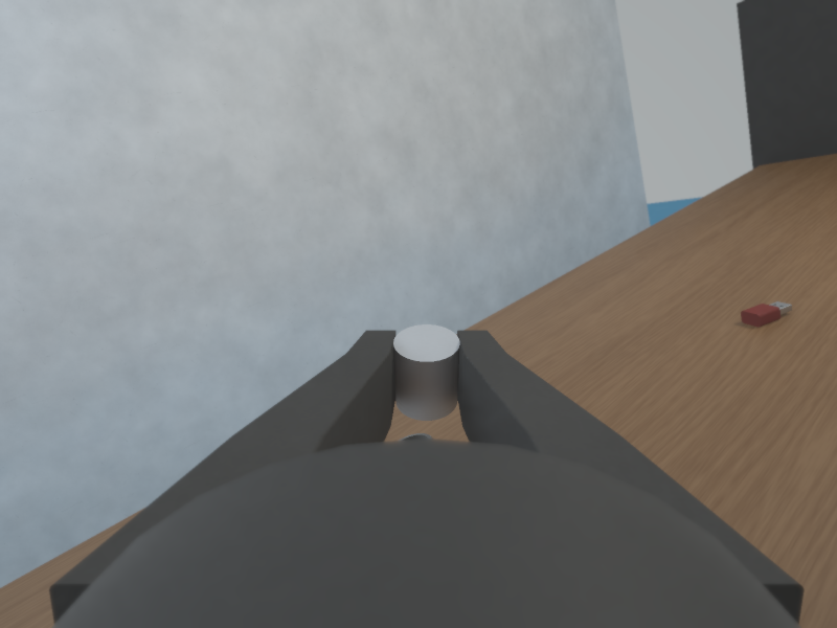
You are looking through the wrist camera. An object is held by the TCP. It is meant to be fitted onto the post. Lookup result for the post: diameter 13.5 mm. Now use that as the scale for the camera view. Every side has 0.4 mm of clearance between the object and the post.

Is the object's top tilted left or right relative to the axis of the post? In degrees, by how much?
12° right
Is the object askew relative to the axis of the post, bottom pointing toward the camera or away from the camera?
away
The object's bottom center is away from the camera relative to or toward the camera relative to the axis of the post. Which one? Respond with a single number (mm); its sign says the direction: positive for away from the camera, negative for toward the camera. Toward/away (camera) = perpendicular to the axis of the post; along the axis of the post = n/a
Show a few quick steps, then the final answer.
Bottom at [426, 400], post at [411, 444]
Gap along the axis ≈ 11.1 mm
Pushed straight on, it lands at [436, 431]
Its miss has a component of 4.8 px away from the camera
Scale that way ≈ 1.55 px/mm
Offset = 4.8 / 1.55 = 3.1 mm
=> 3.1
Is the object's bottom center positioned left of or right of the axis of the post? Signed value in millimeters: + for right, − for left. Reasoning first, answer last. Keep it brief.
Bottom at [426, 400], post at [411, 444]
Gap along the axis ≈ 11.1 mm
Pushed straight on, it lands at [436, 431]
Its miss has a component of 27.1 px right
Scale that way ≈ 3.24 px/mm
Offset = 27.1 / 3.24 = 8.4 mm
=> 8.4
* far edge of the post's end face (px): [409, 434]
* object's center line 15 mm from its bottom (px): [426, 360]
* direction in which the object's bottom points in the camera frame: [0.00, 0.85, 0.52]
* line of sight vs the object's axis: 50°
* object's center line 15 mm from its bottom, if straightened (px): [413, 356]
